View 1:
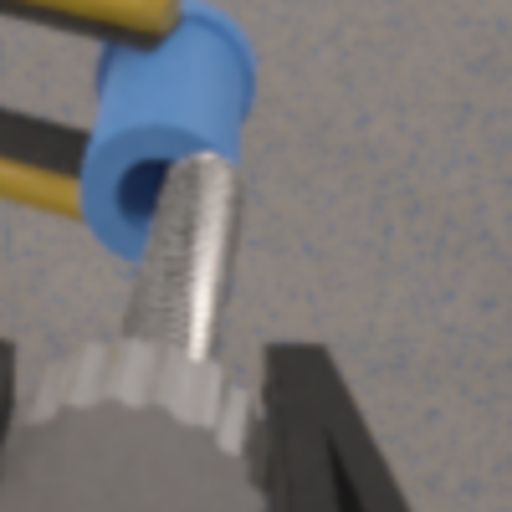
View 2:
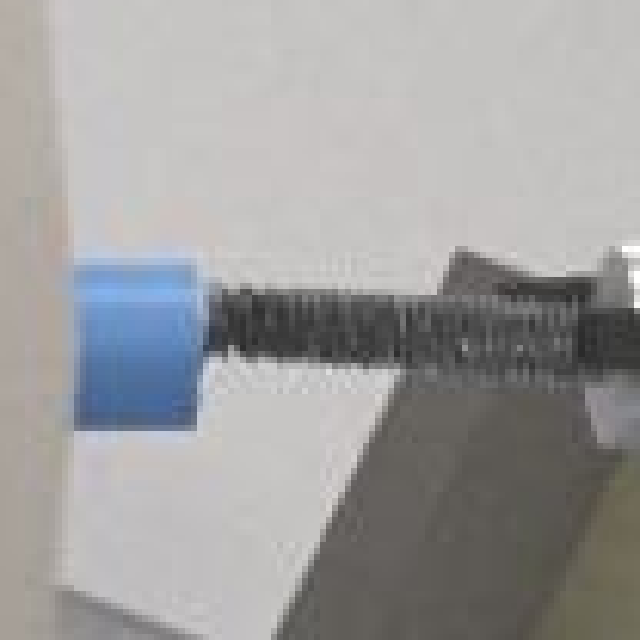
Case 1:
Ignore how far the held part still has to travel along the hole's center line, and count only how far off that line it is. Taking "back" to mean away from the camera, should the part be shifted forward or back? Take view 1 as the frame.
back
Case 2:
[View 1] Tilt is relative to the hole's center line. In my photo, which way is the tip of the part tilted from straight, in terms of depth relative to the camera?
Toward the camera
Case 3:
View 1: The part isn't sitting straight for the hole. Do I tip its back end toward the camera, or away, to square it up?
Toward
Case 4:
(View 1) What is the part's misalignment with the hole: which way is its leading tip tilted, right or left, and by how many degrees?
Right, 4 degrees
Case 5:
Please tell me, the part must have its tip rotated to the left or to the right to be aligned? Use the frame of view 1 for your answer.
To the left.
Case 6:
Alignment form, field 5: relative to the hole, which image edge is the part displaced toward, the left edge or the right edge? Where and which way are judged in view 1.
Right edge
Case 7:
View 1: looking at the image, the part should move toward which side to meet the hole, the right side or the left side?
the left side
